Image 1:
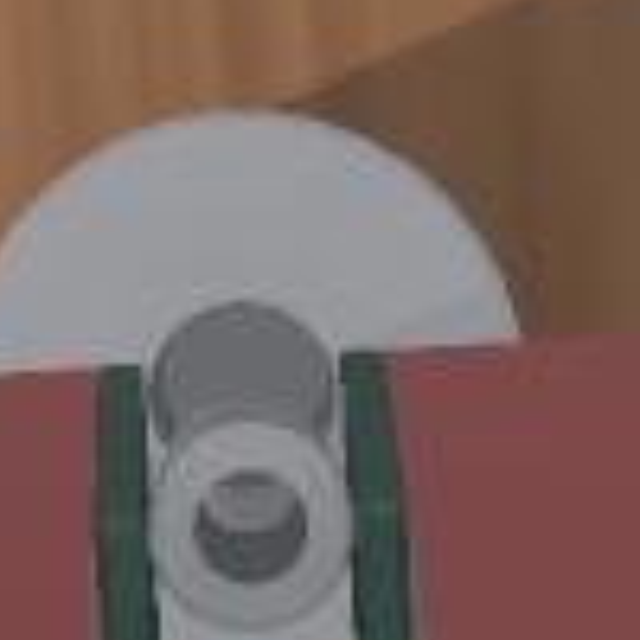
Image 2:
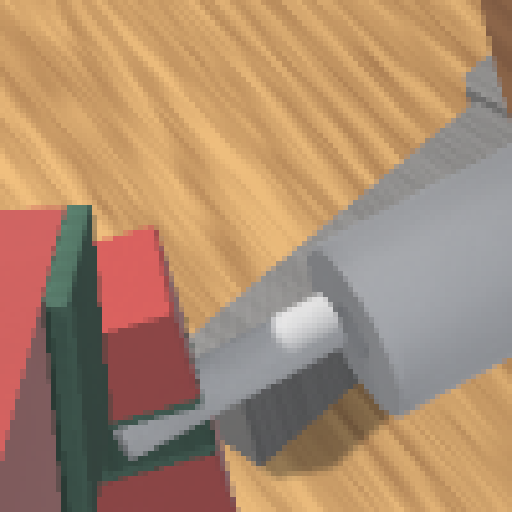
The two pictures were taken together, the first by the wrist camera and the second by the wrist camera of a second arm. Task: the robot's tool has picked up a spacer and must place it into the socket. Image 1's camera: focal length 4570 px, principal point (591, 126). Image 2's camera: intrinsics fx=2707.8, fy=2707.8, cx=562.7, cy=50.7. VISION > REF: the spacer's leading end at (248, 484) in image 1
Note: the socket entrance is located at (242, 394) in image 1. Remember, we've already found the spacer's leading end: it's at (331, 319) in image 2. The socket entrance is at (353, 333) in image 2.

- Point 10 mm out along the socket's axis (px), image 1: (241, 404)
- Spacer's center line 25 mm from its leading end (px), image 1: (250, 525)
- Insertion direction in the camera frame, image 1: [-0.07, 0.03, 1.00]
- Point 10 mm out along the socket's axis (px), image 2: (272, 376)
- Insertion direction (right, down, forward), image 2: [0.84, -0.43, 0.33]
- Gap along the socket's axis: 1 mm
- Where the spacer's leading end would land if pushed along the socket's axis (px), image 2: (339, 315)
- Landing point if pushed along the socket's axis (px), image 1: (248, 482)
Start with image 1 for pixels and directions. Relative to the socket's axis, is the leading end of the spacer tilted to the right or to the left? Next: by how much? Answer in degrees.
Left, 0.3 degrees
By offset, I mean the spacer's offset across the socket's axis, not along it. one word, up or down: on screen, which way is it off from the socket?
down
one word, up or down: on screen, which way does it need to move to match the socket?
up
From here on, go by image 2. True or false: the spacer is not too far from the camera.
False
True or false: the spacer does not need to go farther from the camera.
True
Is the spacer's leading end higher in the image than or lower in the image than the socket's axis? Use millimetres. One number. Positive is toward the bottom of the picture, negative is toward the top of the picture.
-2
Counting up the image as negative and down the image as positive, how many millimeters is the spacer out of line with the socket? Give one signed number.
-2 mm
